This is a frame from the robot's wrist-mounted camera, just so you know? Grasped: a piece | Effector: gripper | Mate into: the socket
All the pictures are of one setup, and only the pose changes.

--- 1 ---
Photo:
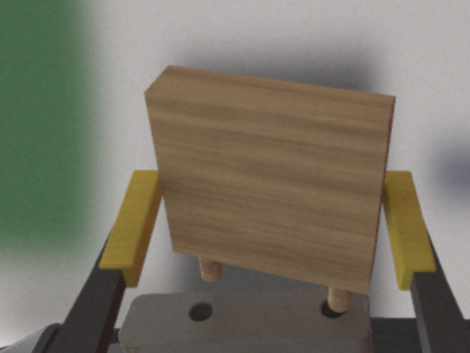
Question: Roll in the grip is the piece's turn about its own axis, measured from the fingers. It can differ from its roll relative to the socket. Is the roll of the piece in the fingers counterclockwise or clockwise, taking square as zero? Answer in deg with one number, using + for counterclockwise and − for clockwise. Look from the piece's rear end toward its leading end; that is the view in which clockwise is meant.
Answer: -15

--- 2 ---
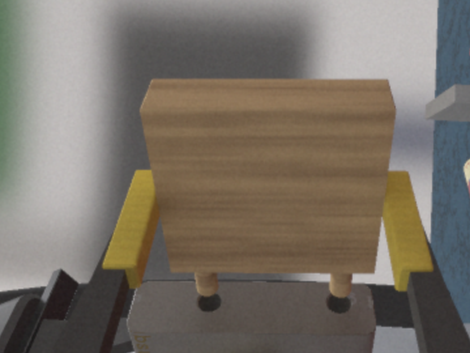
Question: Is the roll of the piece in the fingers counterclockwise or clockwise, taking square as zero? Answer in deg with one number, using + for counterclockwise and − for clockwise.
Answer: 0

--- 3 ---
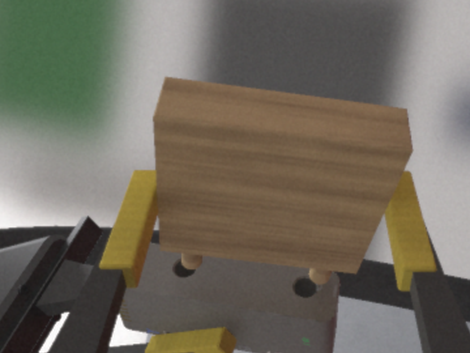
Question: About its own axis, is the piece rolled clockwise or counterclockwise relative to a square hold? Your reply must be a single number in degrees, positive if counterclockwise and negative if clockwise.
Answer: -2
